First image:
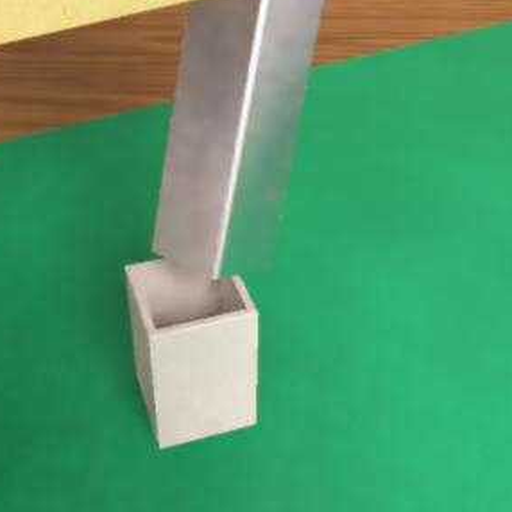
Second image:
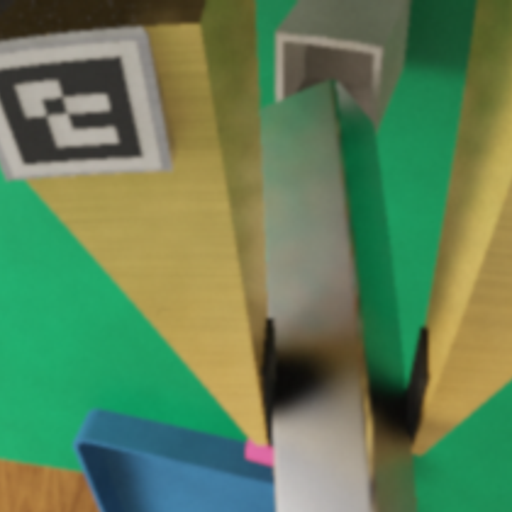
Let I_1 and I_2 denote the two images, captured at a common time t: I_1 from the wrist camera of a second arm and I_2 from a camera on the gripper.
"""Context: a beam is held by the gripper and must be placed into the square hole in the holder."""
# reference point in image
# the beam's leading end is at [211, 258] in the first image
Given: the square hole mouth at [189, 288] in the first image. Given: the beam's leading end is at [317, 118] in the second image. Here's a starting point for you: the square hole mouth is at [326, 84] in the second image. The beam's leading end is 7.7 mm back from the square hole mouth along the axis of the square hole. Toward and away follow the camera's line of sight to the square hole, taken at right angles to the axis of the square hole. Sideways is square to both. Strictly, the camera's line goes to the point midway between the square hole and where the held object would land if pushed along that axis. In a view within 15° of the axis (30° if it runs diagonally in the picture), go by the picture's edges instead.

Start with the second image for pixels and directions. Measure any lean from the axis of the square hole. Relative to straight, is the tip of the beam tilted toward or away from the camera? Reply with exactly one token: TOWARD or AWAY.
TOWARD
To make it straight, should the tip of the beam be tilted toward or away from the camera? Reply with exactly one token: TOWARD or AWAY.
AWAY
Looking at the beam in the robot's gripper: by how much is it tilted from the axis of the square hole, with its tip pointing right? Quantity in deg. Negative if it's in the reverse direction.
-23
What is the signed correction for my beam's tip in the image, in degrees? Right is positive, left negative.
23°
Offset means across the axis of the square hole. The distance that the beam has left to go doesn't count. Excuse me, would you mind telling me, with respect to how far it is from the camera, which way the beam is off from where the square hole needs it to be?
Too far from the camera
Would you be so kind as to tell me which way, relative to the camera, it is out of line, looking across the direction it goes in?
Away from the camera
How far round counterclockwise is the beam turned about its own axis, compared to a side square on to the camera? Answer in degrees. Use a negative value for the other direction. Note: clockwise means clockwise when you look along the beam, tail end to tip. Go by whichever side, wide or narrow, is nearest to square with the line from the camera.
27
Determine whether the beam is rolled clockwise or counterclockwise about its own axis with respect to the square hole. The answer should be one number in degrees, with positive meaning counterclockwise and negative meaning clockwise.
30
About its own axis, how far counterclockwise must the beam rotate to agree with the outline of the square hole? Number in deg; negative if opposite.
-30
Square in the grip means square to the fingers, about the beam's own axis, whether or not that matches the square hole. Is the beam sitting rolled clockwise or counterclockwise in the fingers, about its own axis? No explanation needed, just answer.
counterclockwise
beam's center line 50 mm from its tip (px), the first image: [251, 28]
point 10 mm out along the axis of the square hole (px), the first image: [187, 254]
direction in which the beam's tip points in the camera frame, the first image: [-0.18, 0.94, 0.30]
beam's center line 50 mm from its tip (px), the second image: [333, 303]
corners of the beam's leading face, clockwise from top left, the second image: [255, 111], [334, 77], [376, 126], [302, 154]
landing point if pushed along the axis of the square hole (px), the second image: [325, 102]
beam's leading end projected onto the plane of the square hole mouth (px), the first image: [211, 284]
